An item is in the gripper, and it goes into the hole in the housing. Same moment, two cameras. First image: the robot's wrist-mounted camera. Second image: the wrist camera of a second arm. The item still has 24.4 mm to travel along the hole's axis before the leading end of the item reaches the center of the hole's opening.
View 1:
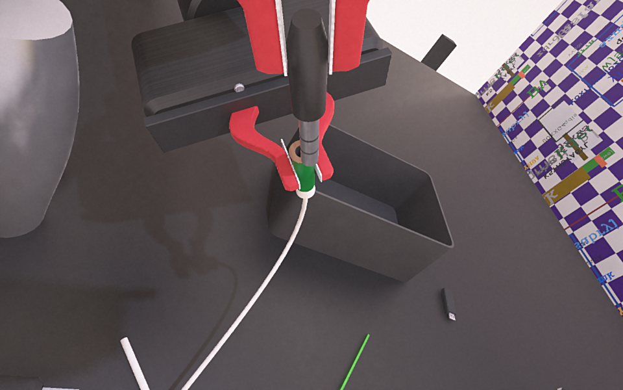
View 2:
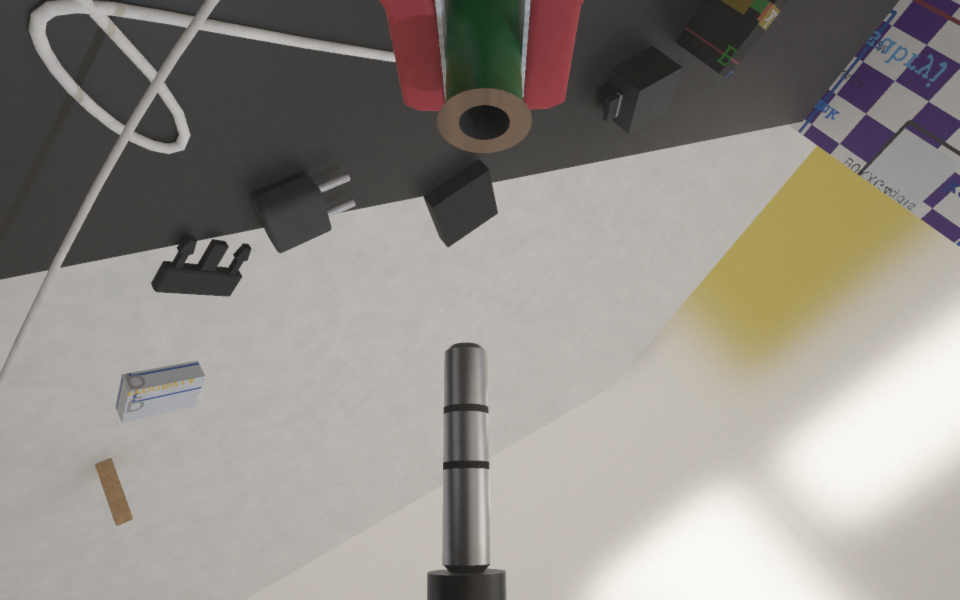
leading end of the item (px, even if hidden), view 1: (309, 160)
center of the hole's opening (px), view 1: (302, 151)
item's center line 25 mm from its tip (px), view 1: (308, 118)
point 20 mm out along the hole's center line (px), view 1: (300, 124)
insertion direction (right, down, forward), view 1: [0.02, 0.44, 0.90]
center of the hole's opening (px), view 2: (484, 122)
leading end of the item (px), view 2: (465, 346)
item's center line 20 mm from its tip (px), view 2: (466, 489)
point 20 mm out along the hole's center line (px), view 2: (486, 258)
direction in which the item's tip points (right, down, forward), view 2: [-0.01, -0.93, 0.37]
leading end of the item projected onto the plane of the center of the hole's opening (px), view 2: (466, 205)
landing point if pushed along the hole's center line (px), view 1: (311, 190)
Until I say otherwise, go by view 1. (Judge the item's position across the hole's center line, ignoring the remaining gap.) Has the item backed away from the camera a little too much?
No
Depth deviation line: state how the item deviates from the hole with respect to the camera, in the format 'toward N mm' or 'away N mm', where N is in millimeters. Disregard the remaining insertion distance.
toward 20 mm
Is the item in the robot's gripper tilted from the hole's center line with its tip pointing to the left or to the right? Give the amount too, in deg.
1° left
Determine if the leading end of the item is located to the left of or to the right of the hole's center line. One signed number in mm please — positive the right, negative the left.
+3
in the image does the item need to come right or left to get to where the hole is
left
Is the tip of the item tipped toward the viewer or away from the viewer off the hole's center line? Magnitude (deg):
1° away
